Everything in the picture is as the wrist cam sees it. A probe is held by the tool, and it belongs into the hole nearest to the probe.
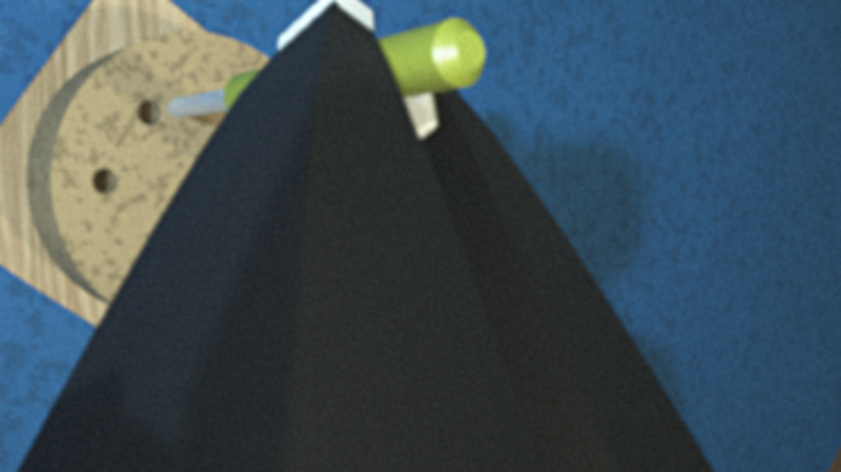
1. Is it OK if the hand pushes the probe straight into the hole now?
Yes. It's lined up and straight, so push it straight in.
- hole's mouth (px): (151, 112)
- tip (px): (166, 109)
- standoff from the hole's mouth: 8.9 mm
